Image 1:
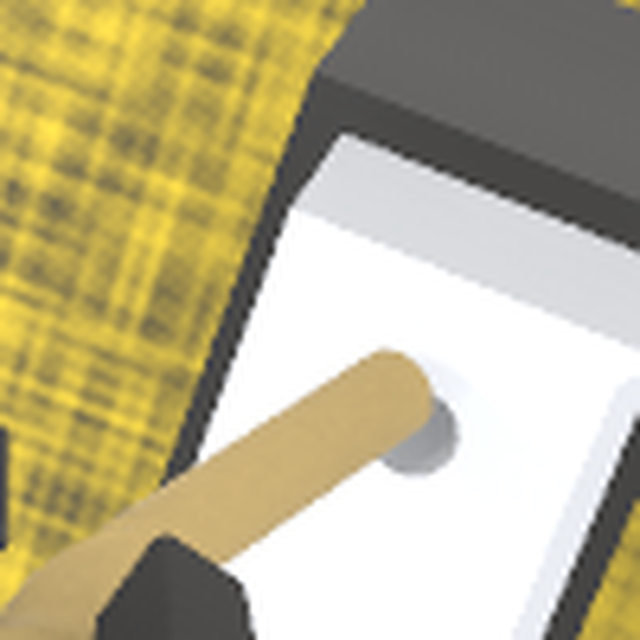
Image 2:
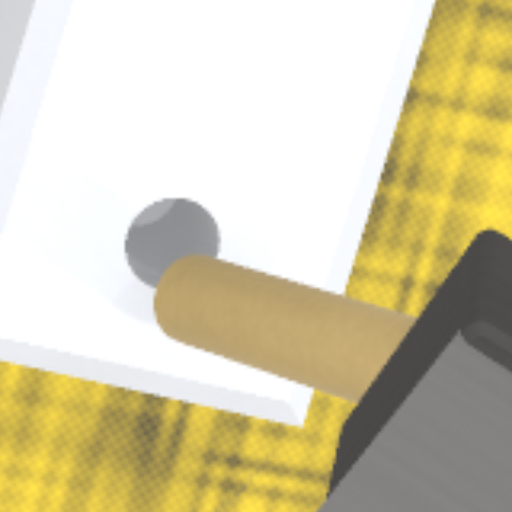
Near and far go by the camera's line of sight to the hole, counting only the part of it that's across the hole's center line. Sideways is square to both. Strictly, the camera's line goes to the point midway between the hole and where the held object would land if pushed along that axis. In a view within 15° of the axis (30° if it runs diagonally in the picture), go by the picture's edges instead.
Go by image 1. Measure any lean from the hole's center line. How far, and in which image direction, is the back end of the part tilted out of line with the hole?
19° to the left
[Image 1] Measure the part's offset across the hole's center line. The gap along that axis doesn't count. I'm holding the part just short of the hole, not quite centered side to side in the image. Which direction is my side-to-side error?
Leftward.
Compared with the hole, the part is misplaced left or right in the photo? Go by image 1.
Left
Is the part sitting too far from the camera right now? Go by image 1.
No
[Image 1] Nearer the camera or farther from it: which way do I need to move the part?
Farther from it.
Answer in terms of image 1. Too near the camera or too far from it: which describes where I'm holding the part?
Too near the camera.
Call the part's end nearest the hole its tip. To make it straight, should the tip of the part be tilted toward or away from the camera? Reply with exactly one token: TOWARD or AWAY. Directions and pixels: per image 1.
AWAY
